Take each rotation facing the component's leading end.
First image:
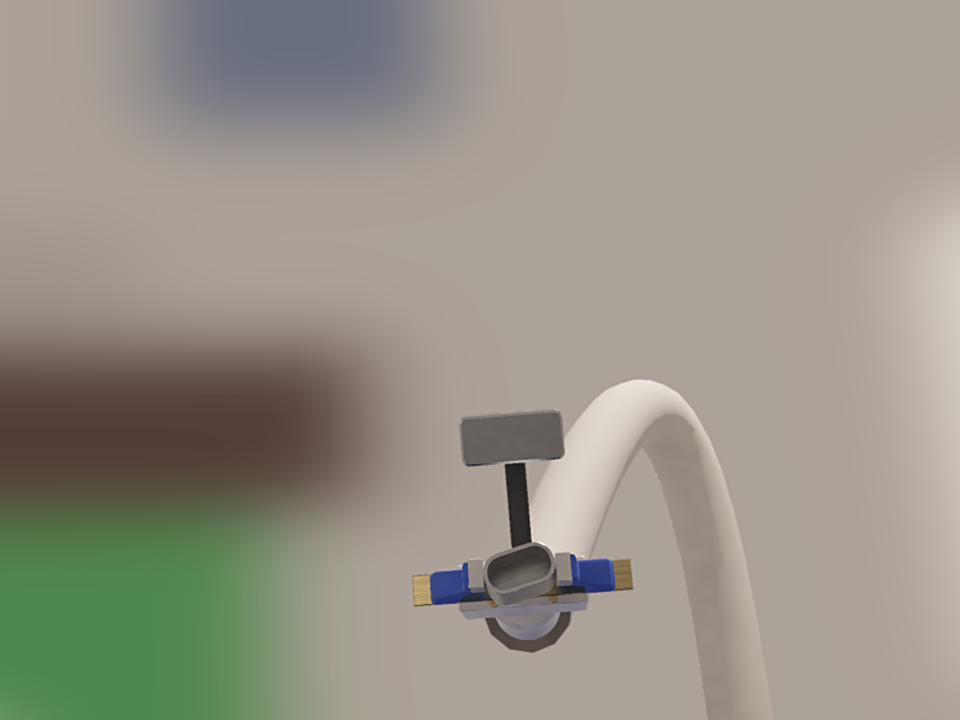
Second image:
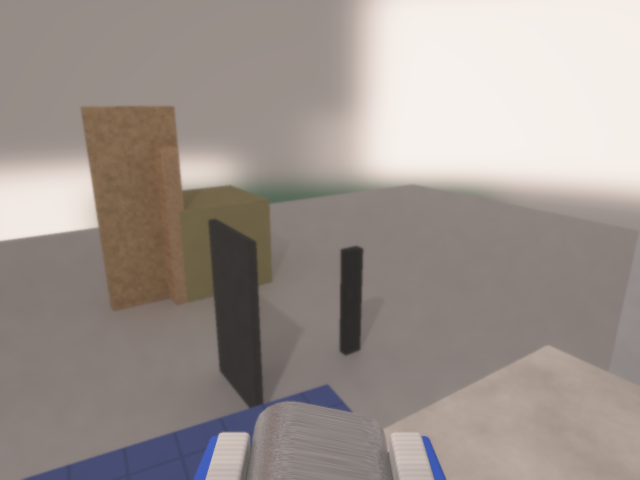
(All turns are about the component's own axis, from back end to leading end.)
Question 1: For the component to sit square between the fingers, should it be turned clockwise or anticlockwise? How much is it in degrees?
clockwise, 14°
